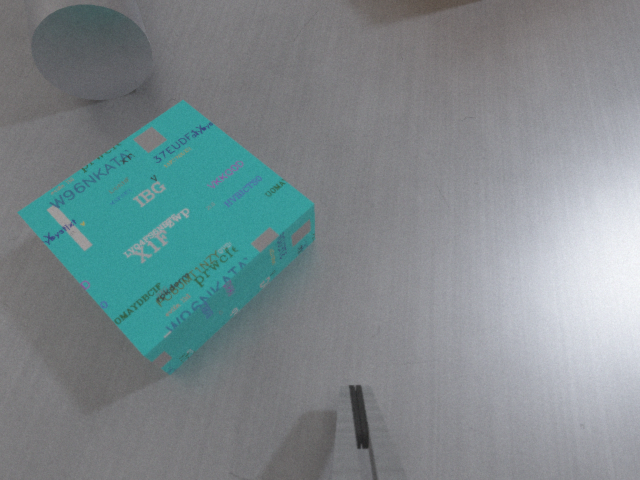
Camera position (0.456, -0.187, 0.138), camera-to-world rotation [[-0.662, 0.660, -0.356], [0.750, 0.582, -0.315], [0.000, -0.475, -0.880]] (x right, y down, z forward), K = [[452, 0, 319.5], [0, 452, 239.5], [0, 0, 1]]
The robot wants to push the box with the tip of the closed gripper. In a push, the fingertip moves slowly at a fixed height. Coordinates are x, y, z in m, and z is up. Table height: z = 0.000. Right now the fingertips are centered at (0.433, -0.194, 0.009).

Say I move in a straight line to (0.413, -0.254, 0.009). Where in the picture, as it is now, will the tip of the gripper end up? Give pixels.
(253, 221)

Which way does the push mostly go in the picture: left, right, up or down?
up

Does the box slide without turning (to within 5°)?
No.

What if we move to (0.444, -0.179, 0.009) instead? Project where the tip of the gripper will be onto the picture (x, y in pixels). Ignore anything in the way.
(374, 466)
